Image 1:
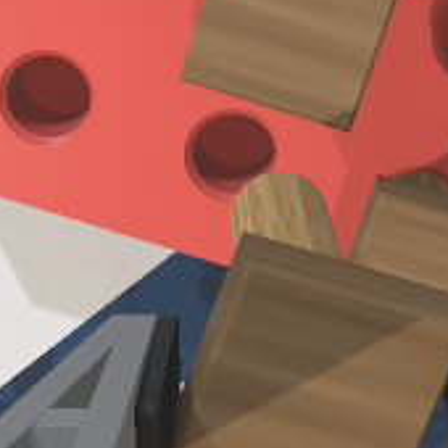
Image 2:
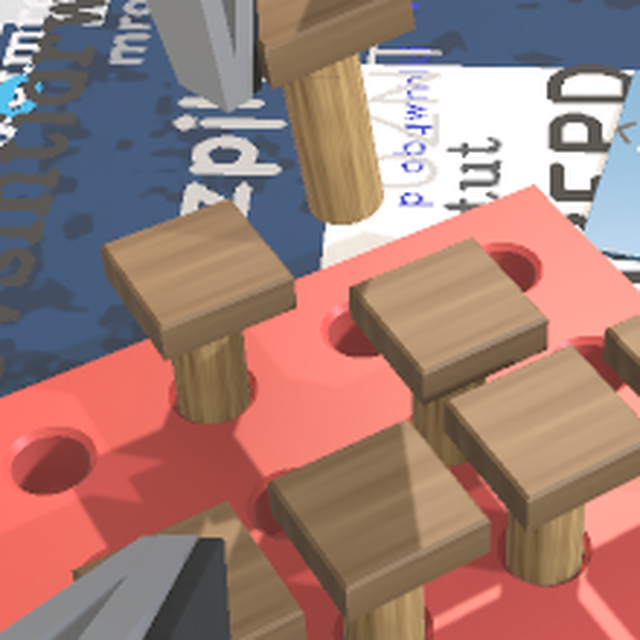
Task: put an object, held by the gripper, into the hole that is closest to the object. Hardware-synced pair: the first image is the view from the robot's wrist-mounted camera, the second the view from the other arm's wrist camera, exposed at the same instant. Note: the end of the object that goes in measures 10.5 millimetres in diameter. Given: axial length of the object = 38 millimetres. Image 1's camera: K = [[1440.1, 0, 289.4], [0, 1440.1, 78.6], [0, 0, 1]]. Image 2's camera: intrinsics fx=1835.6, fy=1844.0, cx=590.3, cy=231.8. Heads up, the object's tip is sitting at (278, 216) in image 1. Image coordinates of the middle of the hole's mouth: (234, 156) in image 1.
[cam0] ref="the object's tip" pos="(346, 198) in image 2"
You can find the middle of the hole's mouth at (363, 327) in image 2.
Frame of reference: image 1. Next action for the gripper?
Tilt the object's back end 6 deg to the left, pivoting on its tip. Move the object 5.9 mm to the left and 4.7 mm away from the viewer. Then slide it straight in.
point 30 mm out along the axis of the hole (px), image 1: (221, 243)
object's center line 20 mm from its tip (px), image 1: (298, 301)
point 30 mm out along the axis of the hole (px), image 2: (356, 177)
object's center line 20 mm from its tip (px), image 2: (323, 88)
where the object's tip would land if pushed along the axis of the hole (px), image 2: (354, 363)
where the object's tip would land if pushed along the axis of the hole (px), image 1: (282, 126)
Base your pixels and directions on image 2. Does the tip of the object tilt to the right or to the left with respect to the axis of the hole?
right
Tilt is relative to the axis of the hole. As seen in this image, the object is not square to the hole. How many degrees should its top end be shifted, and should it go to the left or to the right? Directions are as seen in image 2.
6 degrees, to the right
